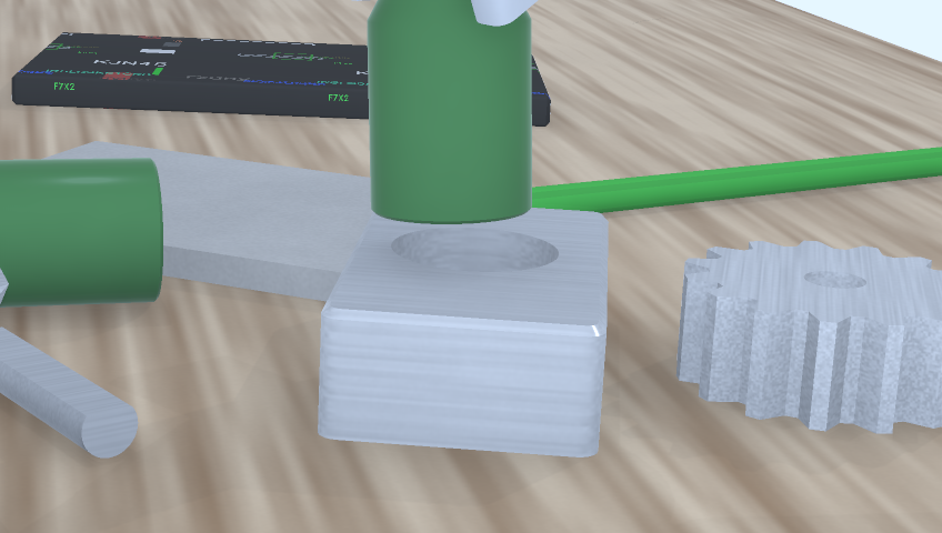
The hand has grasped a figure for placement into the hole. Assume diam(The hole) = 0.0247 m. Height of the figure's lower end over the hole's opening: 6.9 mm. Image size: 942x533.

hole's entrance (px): [475, 248]
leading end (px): [451, 209]
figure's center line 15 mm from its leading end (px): [450, 105]
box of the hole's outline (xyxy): [391, 227, 558, 271]
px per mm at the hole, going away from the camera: 1.8
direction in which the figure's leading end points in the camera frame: [0.01, 0.98, 0.21]
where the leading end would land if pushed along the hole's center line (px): [449, 255]
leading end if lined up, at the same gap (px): [477, 203]
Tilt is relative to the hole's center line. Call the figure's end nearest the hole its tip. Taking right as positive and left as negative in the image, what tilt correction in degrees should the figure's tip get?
-3.4°
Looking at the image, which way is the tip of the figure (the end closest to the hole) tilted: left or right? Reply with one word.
right
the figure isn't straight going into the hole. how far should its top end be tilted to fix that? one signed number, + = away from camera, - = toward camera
-3.4°
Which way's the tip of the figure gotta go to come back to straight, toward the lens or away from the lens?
Away
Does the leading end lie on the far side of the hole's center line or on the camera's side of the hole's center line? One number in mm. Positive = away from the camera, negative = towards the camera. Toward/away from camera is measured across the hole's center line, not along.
-4.6
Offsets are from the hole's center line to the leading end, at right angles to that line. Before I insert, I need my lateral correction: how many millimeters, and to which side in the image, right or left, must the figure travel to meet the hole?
3.7 mm, right
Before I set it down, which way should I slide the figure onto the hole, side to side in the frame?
Right
